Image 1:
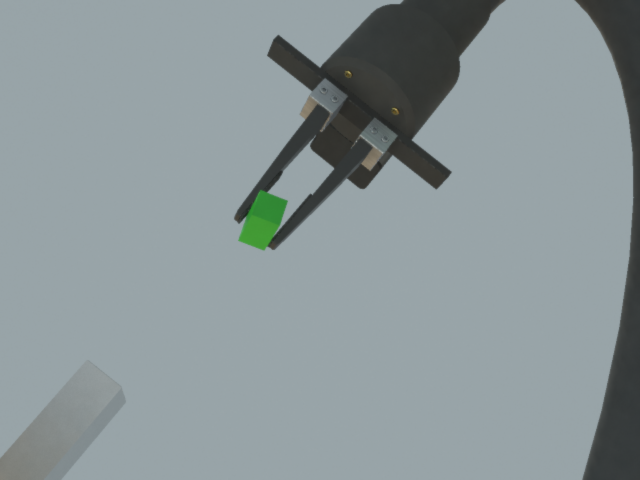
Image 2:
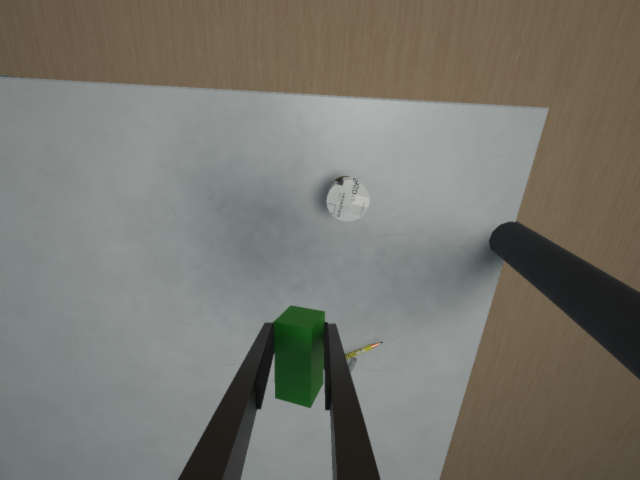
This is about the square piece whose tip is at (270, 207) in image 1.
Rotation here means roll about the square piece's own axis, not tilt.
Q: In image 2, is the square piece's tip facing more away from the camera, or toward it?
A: Away
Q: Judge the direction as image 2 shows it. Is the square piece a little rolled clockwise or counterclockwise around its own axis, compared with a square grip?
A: Clockwise
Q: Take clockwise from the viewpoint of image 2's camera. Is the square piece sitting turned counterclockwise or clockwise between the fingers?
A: Clockwise
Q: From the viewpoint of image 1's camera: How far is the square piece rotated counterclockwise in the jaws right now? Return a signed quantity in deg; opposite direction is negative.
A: 20
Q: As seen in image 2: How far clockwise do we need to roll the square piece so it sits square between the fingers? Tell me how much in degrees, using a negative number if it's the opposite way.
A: -20
